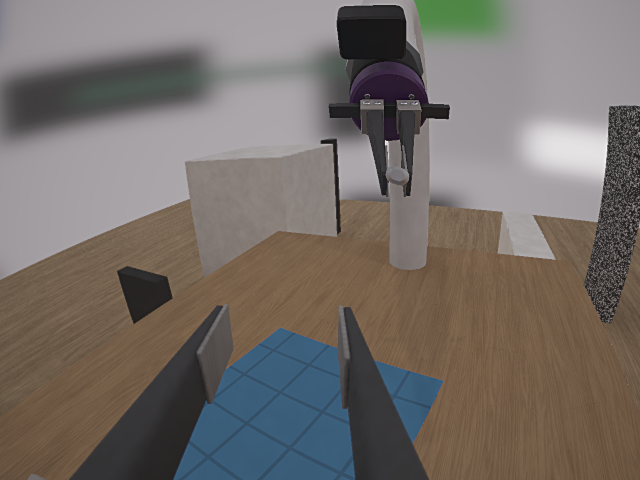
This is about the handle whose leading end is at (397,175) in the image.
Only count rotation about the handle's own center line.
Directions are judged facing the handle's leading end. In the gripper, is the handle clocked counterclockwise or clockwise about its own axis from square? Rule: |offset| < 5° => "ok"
clockwise
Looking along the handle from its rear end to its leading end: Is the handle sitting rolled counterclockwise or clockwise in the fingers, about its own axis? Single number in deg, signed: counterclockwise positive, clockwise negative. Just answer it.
17.3
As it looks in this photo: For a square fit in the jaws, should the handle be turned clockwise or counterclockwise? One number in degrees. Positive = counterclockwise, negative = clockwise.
17.3
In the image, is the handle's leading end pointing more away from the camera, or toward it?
toward
